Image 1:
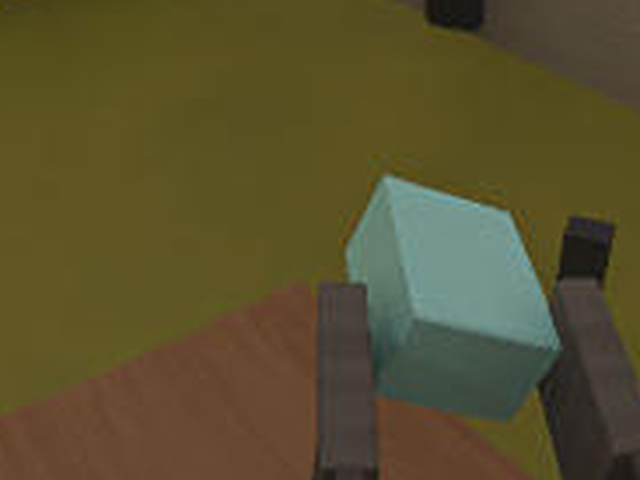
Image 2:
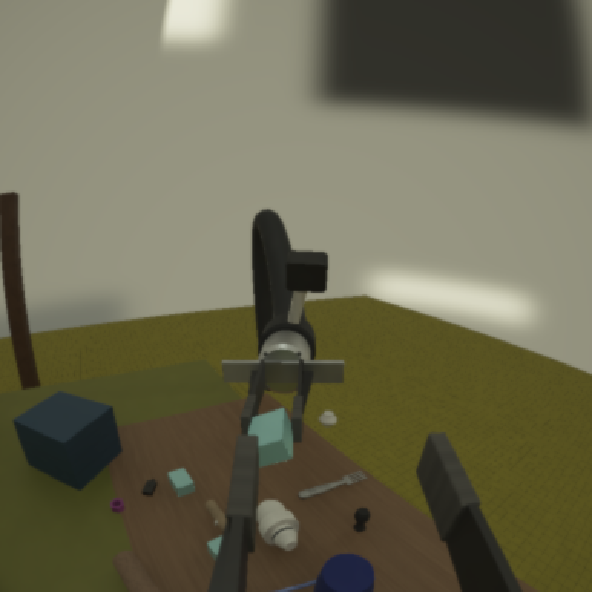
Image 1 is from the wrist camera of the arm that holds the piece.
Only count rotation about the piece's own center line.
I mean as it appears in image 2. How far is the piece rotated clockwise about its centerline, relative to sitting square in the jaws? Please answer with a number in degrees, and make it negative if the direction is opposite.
-20

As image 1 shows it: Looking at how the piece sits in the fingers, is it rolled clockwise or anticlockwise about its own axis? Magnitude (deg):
20° clockwise

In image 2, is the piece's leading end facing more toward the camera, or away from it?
Toward

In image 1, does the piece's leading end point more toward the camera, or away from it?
Away
